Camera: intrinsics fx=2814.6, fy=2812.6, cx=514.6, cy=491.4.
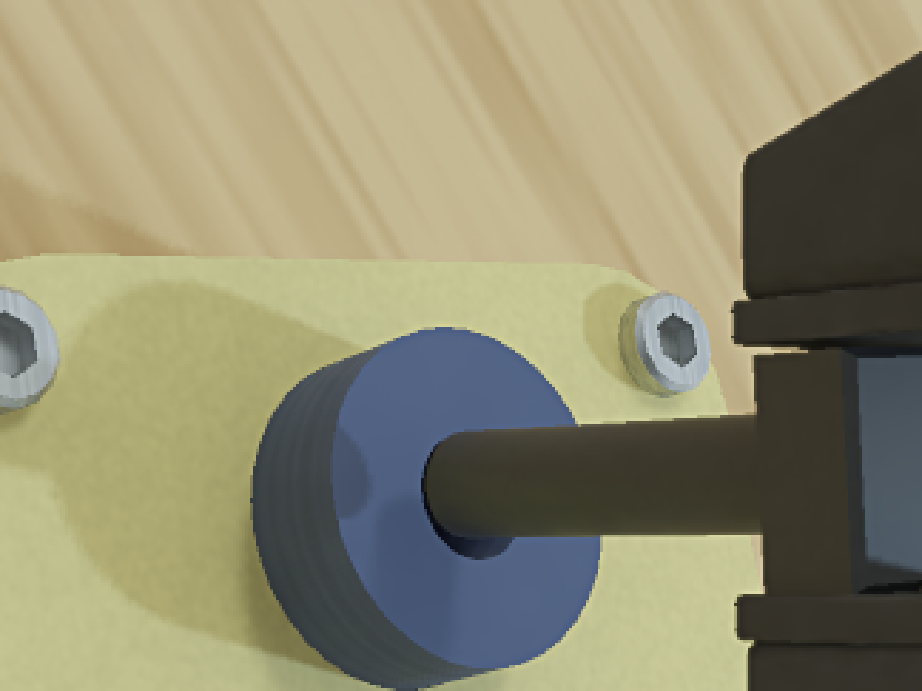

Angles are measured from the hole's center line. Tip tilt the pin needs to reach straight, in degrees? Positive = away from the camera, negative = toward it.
-4°

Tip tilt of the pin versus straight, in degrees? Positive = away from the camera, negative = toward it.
+4°

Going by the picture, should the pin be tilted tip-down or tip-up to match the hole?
tip-down

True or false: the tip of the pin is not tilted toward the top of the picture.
False

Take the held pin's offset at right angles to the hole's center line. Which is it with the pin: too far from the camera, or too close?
Too close to the camera, 3.5 mm.

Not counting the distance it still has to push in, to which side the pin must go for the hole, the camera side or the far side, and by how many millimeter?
To the far side, 3.5 mm.

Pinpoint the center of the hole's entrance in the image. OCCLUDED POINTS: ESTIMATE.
(472, 496)

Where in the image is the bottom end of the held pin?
(463, 484)

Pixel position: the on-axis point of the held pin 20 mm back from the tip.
(718, 475)

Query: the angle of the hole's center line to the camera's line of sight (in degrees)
42

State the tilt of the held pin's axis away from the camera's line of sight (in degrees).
38

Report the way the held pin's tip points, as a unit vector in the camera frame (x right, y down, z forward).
[-0.64, 0.02, 0.77]

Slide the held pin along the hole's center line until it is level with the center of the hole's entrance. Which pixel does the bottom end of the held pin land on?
(422, 498)
